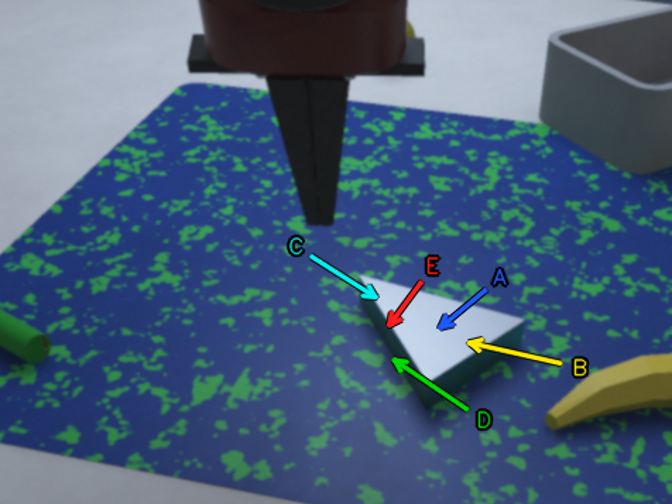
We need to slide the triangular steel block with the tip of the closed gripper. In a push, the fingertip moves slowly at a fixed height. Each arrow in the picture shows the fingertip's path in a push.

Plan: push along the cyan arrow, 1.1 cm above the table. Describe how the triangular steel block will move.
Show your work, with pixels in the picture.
The push goes from (311, 256) to (375, 297).
In the picture, it goes mostly right.
The center of mass is at (435, 337).
The push's line passes through the center of mass.
Pushing right, through the center of mass, slides it with almost no turn.
Answer: It slides along with almost no turn.
